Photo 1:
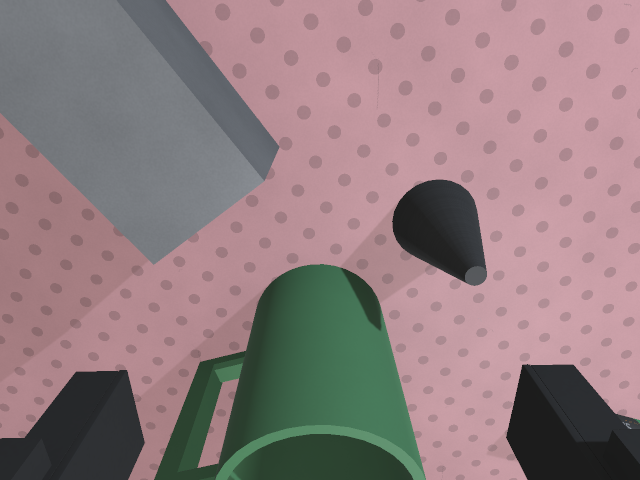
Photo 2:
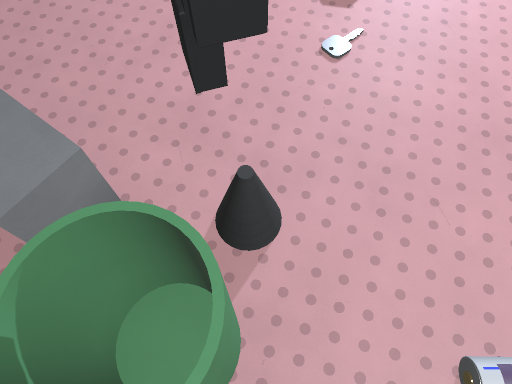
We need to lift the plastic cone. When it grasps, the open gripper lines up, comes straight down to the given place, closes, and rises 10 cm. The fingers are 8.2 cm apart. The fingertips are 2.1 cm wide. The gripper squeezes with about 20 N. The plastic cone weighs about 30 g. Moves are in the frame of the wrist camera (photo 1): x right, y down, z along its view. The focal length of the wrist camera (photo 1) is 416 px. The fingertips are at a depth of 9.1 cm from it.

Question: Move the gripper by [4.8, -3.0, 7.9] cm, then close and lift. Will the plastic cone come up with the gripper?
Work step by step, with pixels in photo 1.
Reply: Open fingertips: [340, 255] and [542, 252]
Their height above the table: 4.1 cm
Way in: clear.
The fingers overlap it by 1.8 cm from their tips.
Width at the pads: 1.8 cm
Once gripped, the pads press on it about 15° from head-on.
Weight: about 30 g
Center of mass: [444, 234], 0.0 cm horizontally from the middle of where it's gripped
The pads can hold that.
Answer: Yes.
